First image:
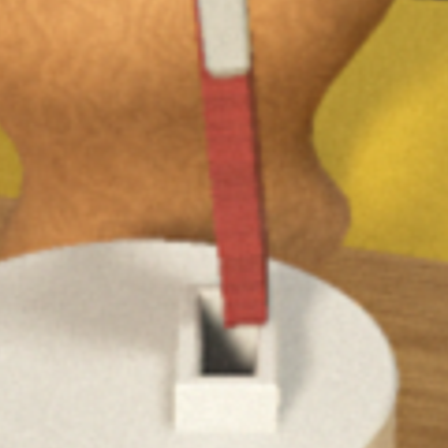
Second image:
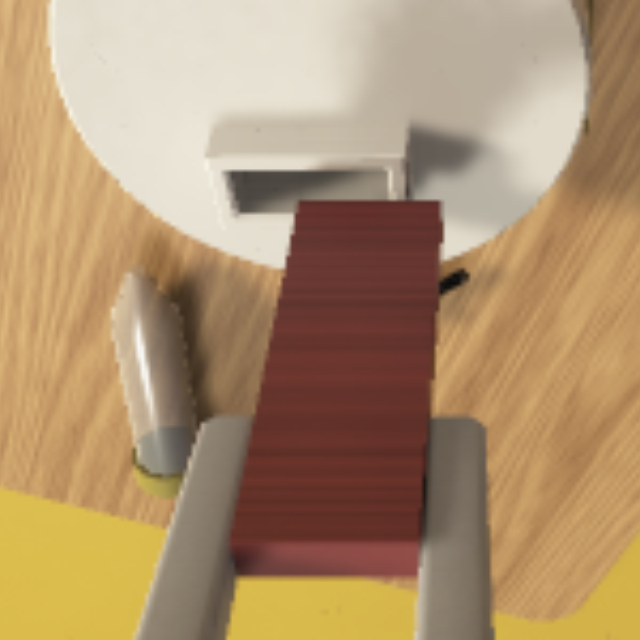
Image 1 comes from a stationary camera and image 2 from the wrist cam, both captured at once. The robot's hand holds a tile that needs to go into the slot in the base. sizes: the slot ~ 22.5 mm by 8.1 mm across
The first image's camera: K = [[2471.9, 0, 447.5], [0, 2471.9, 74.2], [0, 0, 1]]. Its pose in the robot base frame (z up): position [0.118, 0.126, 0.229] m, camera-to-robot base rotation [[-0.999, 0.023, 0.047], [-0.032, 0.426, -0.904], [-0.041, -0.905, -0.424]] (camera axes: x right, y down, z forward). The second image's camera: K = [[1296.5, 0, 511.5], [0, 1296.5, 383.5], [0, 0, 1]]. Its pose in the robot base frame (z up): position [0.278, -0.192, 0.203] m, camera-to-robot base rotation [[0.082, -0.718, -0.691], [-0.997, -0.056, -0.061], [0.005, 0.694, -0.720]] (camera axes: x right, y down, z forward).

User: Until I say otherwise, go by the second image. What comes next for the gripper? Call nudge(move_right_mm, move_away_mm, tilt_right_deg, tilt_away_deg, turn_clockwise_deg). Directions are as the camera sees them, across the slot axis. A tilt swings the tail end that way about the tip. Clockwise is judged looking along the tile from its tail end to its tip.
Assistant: nudge(-8.9, -0.8, 1, 5, -1)
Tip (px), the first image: (247, 290)
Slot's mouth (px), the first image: (228, 332)
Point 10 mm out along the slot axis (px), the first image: (229, 270)
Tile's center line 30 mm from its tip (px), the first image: (231, 104)
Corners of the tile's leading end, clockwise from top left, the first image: (228, 256), (269, 254), (267, 326), (224, 329)
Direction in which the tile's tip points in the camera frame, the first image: [0.04, 0.90, 0.43]
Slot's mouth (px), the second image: (311, 195)
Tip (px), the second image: (371, 216)
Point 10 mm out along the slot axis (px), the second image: (304, 242)
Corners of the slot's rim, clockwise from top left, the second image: (228, 174), (386, 172), (391, 215), (238, 217)
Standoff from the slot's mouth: 1.8 mm
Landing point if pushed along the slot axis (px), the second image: (372, 207)
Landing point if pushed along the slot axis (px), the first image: (247, 301)
